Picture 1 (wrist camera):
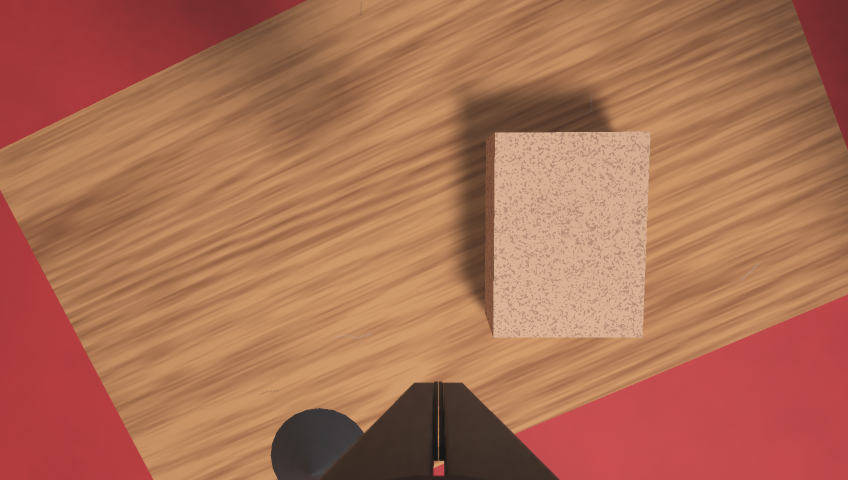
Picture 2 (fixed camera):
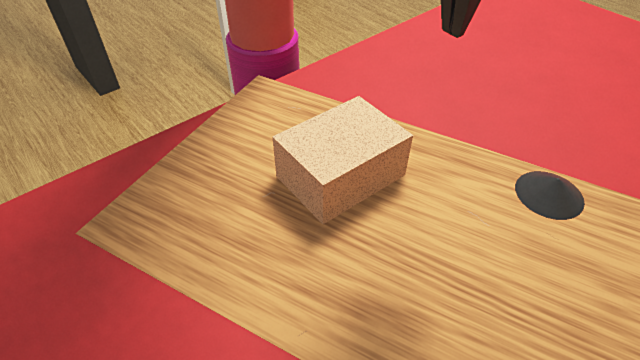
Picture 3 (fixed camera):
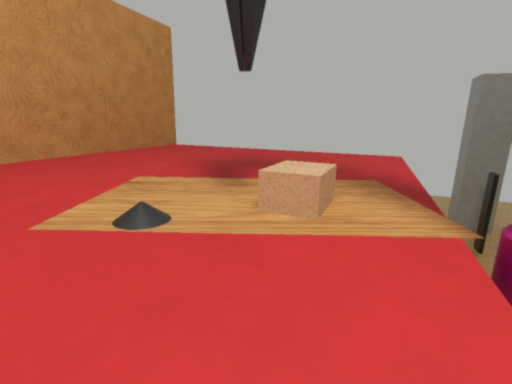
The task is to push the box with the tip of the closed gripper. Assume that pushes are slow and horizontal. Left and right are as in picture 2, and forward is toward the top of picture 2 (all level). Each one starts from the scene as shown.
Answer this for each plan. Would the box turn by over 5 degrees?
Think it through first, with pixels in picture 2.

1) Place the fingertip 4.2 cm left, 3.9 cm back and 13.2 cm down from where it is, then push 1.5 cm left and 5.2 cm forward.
Center of mass: (341, 156)
Path: (371, 217) to (349, 169)
Looking along the push, its line passes 0.1 cm right of the center of mass.
That leaves almost no lever to turn it.
Answer: No

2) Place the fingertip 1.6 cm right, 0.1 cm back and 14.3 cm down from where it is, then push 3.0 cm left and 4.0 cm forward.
Center of mass: (341, 156)
Path: (434, 191) to (393, 159)
Looking along the push, its line passes 4.3 cm right of the center of mass.
Pushing on the right turns it counterclockwise.
Answer: Yes
